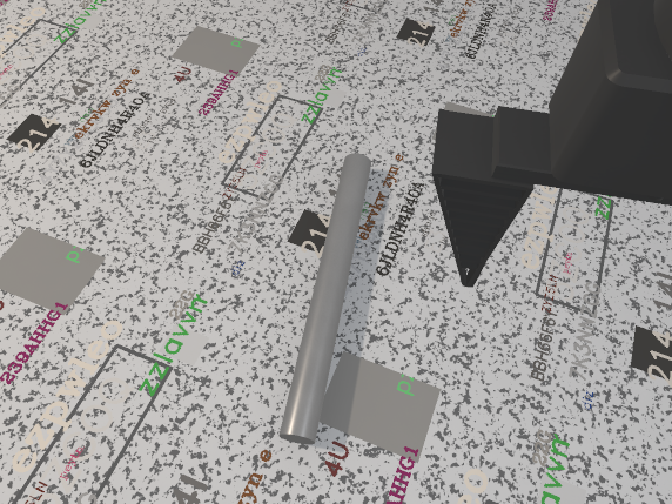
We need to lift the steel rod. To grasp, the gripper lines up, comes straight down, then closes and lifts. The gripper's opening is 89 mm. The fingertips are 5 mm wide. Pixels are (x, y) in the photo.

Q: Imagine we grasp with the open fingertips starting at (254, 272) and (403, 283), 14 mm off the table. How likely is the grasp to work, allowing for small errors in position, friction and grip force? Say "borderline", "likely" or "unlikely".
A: borderline
